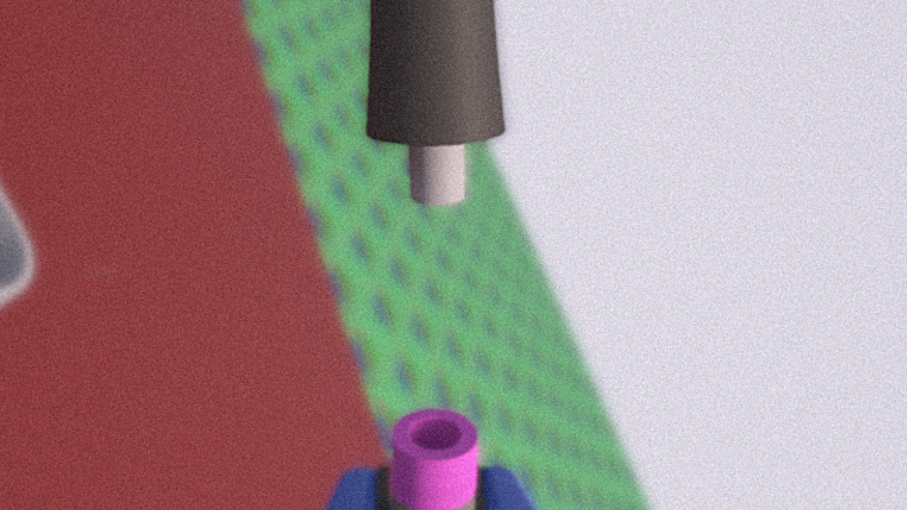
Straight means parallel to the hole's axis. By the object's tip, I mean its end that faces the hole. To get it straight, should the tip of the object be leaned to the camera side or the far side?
Lean it 8° to the far side.
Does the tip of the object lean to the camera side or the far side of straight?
It leans to the camera side, by 8°.
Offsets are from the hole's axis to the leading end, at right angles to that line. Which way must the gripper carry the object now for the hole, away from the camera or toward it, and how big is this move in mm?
Away from the camera, 2.8 mm.
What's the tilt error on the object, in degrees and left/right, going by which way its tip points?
3° right
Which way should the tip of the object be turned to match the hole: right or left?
Left
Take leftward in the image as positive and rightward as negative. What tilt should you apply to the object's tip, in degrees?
3°
